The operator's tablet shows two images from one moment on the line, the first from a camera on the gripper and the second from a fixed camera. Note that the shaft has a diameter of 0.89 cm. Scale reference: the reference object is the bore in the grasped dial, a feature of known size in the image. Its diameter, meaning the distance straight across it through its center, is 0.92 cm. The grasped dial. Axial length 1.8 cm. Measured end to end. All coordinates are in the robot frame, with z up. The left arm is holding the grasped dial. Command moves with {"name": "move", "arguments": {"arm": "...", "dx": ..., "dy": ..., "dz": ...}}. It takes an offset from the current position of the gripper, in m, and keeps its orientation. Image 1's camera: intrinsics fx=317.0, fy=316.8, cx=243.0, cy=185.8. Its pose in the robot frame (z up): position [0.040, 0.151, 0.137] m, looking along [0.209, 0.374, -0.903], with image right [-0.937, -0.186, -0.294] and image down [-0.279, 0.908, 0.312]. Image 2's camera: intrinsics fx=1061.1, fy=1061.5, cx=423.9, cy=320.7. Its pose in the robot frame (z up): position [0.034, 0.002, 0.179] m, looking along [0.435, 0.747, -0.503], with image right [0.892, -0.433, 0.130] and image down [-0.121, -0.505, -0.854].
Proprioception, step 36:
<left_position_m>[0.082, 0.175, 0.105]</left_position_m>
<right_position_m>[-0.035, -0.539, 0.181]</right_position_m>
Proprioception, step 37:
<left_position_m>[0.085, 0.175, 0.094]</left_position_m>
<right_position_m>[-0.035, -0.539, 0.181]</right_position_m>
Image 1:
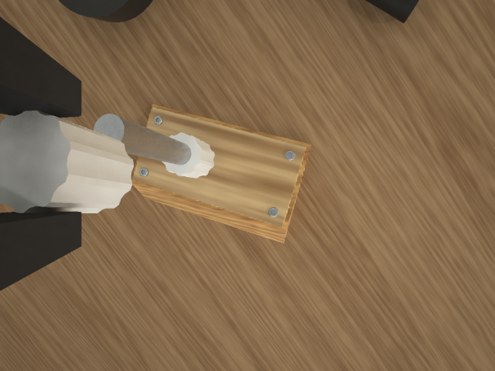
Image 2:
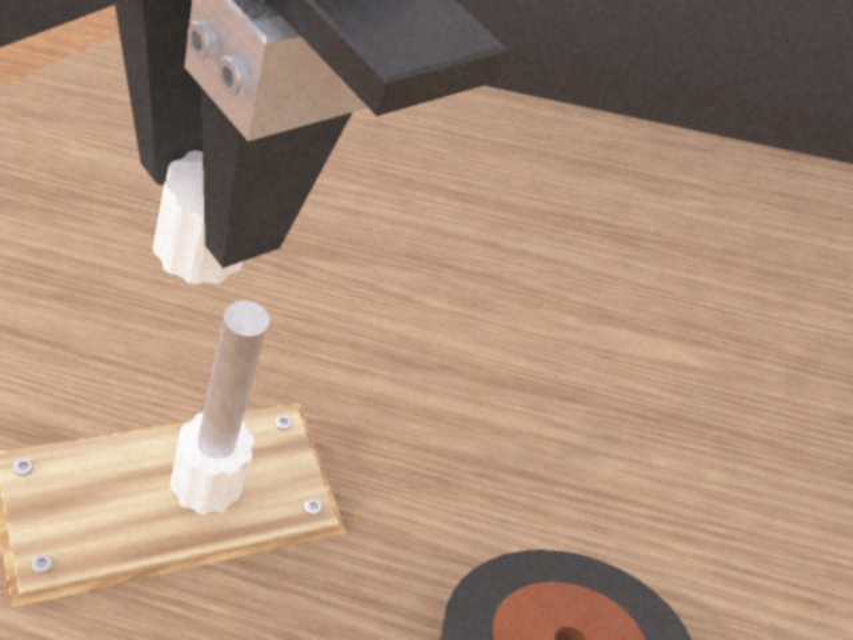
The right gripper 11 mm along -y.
{"name": "move", "arguments": {"arm": "right", "dx": 0.000, "dy": -0.011, "dz": 0.000}}
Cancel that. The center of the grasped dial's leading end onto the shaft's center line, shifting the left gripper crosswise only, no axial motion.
{"name": "move", "arguments": {"arm": "left", "dx": 0.008, "dy": -0.009, "dz": -0.003}}
